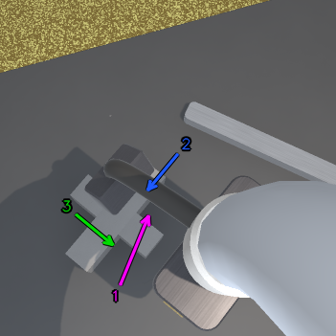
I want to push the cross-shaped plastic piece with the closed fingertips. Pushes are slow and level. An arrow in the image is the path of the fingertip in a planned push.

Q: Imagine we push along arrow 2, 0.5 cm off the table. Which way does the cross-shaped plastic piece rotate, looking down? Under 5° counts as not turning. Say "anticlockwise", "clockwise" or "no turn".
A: no turn
